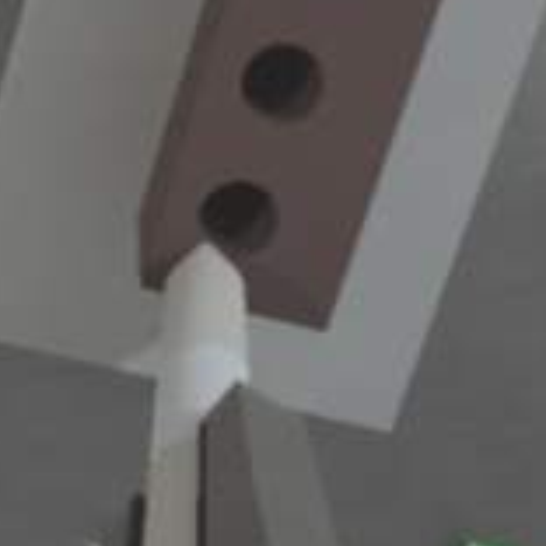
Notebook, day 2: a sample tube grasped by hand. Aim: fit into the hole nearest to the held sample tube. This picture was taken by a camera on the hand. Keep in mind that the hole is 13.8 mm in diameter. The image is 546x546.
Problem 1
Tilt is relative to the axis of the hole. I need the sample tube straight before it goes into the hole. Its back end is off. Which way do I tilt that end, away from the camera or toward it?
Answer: Toward the camera.
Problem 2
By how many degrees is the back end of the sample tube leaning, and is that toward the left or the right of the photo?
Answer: 7°, toward the left.
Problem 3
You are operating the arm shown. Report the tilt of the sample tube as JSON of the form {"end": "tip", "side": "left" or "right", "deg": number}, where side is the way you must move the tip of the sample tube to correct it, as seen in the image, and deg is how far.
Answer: {"end": "tip", "side": "left", "deg": 7}
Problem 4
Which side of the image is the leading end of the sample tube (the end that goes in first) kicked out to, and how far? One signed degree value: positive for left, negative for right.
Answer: -7°
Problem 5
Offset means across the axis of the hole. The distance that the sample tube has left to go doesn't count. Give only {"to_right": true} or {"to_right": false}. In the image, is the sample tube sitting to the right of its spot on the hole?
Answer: {"to_right": false}
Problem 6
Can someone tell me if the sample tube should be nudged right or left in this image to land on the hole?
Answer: It should be nudged right.
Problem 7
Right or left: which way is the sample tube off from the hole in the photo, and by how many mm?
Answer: Left, 6.7 mm
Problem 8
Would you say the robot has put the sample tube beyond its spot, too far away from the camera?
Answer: Yes
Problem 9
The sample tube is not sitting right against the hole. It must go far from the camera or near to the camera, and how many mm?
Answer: Near to the camera, by 3.6 mm.
